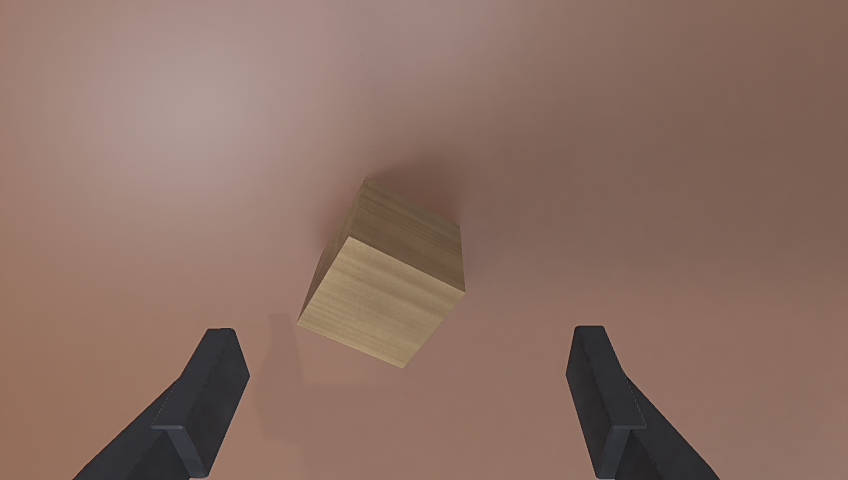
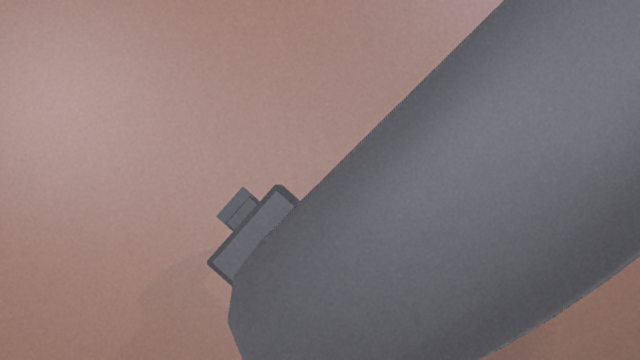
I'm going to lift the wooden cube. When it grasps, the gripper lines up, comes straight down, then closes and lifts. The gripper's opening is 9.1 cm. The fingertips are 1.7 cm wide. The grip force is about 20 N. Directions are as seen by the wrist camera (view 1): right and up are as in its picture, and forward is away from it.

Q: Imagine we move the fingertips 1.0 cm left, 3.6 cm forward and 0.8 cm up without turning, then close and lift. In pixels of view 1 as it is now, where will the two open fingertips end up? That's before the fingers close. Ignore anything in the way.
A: (253, 307) and (508, 305)

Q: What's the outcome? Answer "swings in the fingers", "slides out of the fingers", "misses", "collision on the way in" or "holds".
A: slides out of the fingers

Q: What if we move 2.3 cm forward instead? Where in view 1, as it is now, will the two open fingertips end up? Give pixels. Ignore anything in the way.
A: (269, 336) and (547, 334)

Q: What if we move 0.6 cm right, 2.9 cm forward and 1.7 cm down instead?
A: (292, 381) and (559, 380)
